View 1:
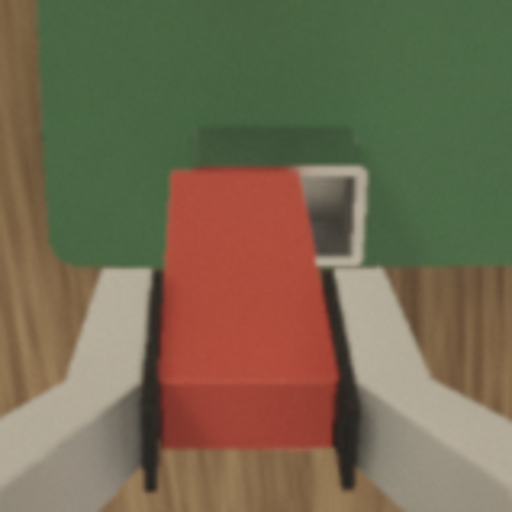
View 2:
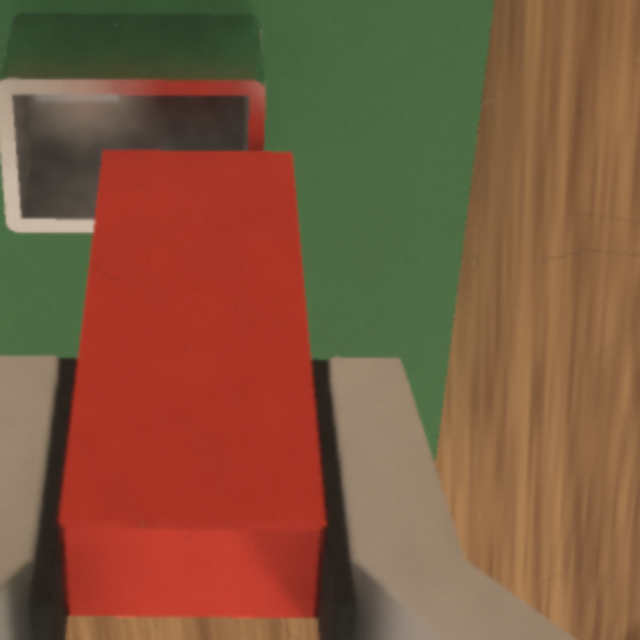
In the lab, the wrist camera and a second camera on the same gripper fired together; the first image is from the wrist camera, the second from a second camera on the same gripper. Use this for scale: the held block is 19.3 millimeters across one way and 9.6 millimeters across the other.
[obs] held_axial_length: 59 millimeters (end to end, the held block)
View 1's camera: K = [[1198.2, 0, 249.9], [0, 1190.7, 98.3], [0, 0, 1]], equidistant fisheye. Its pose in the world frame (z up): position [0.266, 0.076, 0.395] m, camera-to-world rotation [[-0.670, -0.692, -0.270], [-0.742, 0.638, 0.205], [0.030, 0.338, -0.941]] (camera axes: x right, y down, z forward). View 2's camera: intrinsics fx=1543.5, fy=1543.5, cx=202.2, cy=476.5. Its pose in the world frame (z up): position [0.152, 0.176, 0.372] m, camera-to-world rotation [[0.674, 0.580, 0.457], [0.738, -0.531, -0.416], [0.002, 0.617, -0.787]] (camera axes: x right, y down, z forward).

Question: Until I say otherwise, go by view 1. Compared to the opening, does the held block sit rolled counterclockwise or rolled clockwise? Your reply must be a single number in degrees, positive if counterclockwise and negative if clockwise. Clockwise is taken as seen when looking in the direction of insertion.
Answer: 0.0
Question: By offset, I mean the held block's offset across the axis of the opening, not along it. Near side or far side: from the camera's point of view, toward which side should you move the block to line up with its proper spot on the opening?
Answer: Far side
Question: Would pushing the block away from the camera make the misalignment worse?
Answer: No
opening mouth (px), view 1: (278, 217)
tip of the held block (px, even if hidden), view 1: (235, 198)
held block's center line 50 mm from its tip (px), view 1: (245, 372)
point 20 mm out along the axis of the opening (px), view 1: (285, 278)
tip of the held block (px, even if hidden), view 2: (197, 191)
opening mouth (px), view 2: (132, 158)
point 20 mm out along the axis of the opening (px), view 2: (124, 257)
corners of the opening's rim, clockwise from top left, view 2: (11, 94), (249, 95), (246, 220), (21, 218)
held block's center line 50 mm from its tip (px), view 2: (193, 494)
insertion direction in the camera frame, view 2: [0.00, -0.62, 0.79]
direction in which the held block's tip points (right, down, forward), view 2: [0.00, -0.62, 0.78]
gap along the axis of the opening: 0.2 mm
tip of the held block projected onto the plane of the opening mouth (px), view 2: (197, 190)
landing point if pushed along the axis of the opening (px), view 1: (235, 197)
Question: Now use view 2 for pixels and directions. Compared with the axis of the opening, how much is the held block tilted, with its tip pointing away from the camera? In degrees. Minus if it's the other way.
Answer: -0.4
